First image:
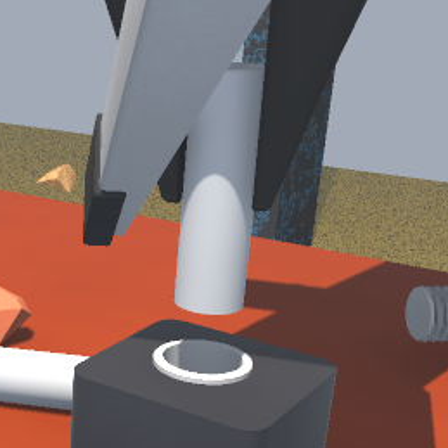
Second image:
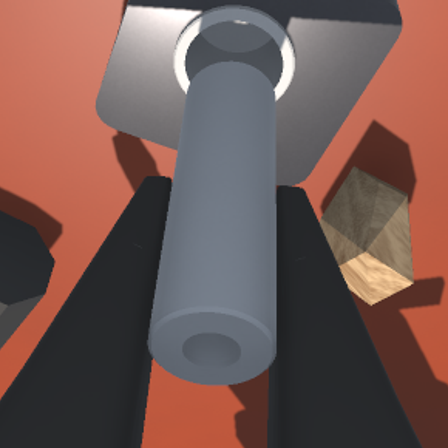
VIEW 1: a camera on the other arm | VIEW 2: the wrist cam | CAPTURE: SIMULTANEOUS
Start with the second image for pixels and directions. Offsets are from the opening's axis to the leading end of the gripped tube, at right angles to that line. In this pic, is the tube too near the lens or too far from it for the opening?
Too near
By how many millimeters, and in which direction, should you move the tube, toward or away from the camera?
1.3 mm away from the camera
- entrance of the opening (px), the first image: [202, 357]
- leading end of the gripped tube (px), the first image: [208, 302]
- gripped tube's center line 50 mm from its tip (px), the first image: [227, 105]
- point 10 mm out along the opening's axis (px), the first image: [206, 322]
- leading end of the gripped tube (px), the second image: [230, 100]
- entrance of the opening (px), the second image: [233, 65]
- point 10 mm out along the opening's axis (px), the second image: [231, 92]
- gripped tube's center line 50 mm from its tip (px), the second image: [215, 298]
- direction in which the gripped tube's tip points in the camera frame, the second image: [0.07, -0.69, 0.72]
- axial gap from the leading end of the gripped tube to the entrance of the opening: 14.8 mm
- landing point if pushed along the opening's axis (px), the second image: [233, 60]
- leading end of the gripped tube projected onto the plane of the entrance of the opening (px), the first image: [203, 355]
